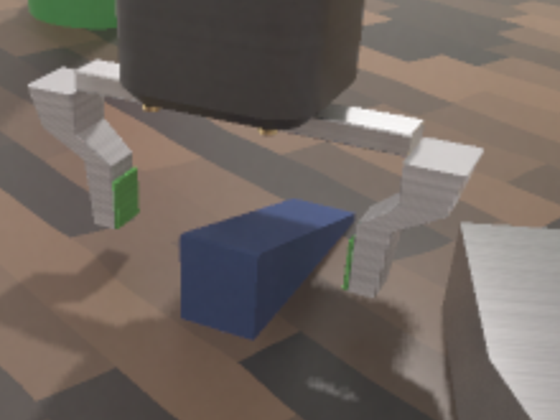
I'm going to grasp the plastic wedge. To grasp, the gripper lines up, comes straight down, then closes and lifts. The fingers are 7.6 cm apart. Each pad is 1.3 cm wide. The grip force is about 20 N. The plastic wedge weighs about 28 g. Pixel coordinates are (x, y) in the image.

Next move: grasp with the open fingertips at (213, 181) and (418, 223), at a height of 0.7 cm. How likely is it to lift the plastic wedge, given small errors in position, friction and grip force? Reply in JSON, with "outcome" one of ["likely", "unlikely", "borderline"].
{"outcome": "borderline"}
